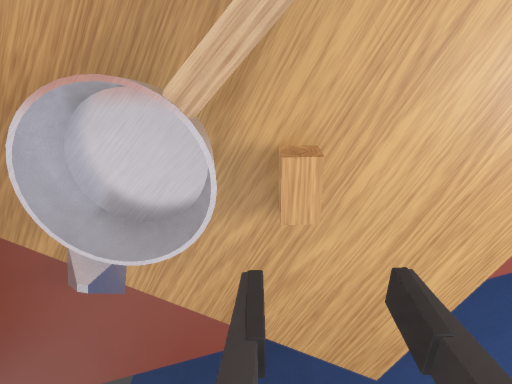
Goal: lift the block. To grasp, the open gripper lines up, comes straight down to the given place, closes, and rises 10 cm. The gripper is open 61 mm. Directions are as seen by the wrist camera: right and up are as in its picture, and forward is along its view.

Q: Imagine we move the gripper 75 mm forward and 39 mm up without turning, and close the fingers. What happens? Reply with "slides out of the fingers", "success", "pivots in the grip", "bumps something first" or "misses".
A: success

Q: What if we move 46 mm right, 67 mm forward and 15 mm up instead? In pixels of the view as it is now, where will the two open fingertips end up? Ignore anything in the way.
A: [325, 236] and [411, 235]
